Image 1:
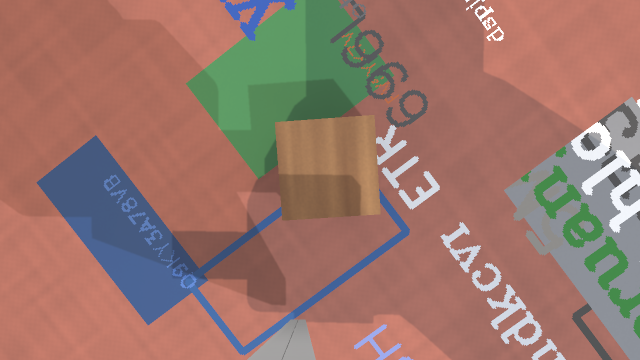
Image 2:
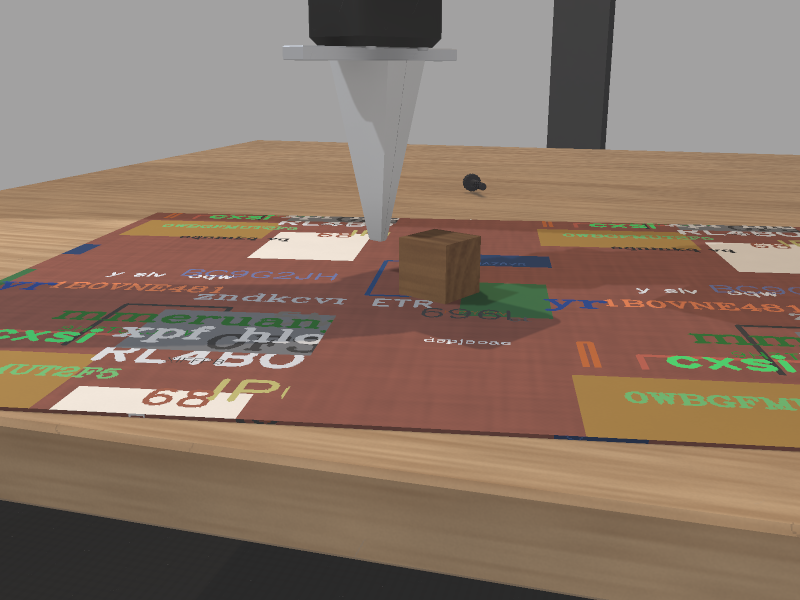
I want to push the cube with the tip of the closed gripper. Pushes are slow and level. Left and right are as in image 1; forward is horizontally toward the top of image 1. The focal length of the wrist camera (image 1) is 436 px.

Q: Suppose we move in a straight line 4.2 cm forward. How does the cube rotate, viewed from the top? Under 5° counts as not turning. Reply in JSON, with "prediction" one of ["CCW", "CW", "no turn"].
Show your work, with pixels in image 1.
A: The push goes from (298, 332) to (298, 191).
In image 1, it goes mostly up.
The center of mass is at (328, 166).
The push's line passes left of the center of mass.
Pushing up, left of the center of mass, turns it clockwise.
Answer: {"prediction": "CW"}
